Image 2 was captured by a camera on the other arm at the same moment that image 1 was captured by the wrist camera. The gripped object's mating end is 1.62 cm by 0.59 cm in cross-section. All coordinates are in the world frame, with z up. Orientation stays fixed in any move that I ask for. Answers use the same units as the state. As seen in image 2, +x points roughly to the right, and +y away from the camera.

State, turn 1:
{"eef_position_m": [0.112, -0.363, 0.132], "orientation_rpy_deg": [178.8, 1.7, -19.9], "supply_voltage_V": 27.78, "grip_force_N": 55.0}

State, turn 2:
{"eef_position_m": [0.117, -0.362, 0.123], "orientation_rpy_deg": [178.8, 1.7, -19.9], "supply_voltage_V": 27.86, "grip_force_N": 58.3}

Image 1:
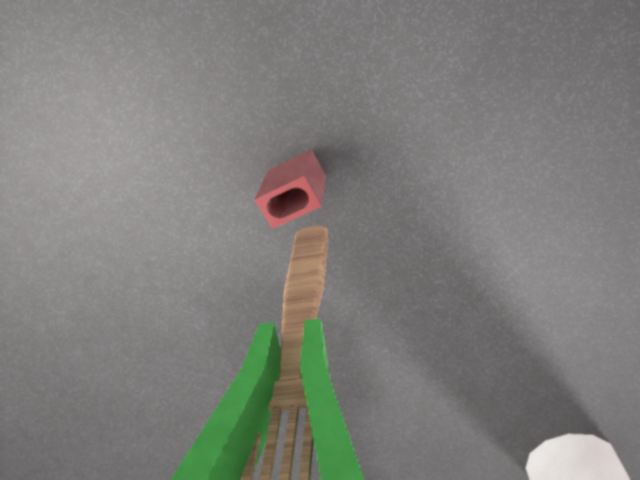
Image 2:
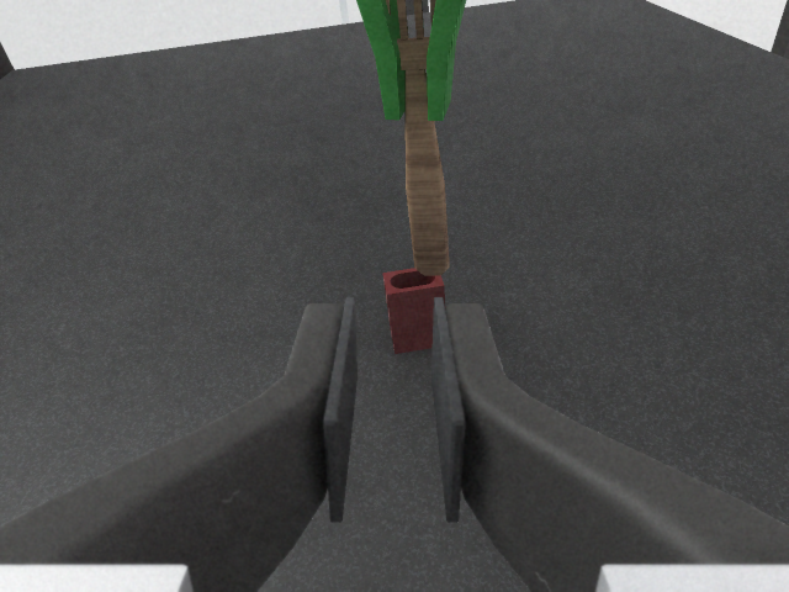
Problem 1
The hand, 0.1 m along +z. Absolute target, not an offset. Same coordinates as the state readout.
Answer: [0.117, -0.362, 0.223]

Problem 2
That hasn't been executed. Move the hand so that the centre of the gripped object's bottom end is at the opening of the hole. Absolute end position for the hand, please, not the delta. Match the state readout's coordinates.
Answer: [0.109, -0.349, 0.111]
